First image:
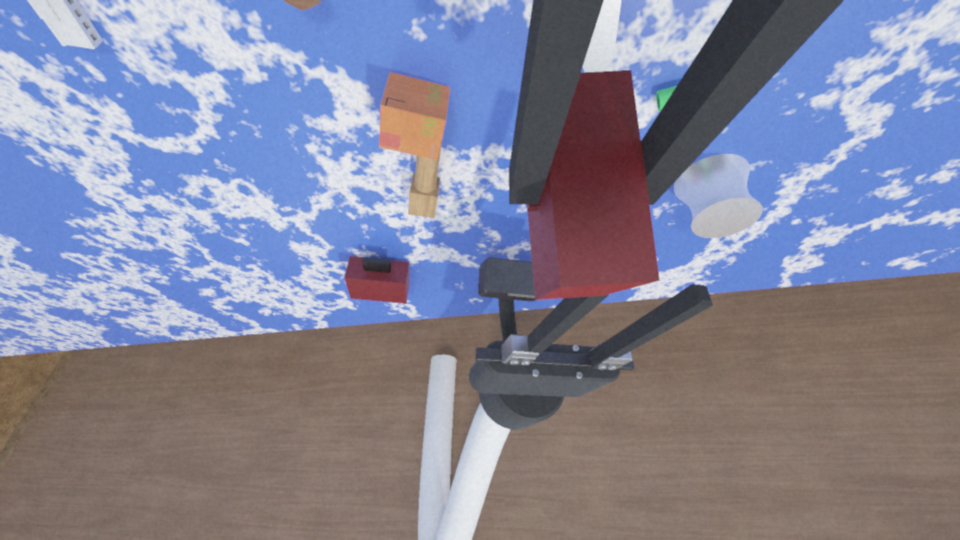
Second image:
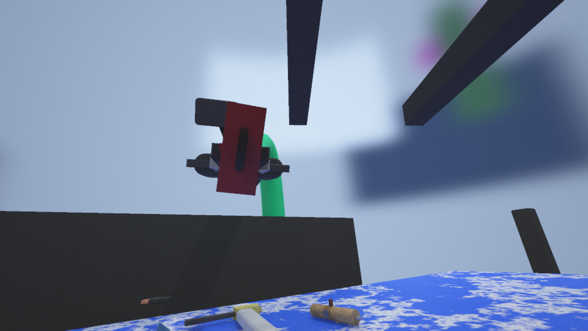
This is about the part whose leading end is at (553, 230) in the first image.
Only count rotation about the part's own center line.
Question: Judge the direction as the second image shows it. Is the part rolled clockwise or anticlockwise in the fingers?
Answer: clockwise

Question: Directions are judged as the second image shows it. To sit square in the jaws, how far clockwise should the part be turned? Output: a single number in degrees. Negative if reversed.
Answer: -4

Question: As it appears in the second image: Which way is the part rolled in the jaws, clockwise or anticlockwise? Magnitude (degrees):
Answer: clockwise, 4°
